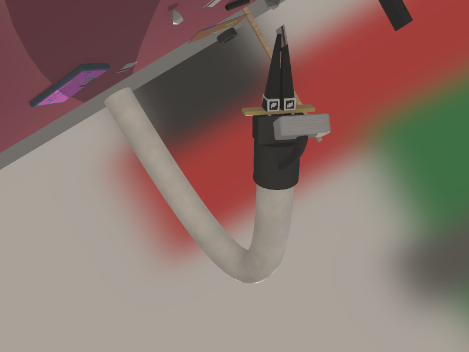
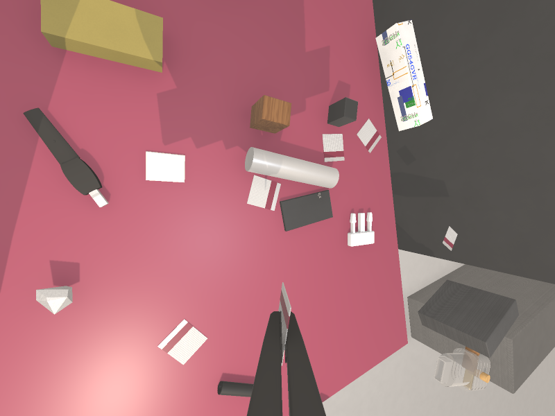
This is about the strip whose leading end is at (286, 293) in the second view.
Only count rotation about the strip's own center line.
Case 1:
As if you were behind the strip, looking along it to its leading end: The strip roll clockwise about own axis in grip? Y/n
Yes
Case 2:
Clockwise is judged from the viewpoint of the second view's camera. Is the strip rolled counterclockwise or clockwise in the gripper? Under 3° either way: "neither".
Counterclockwise
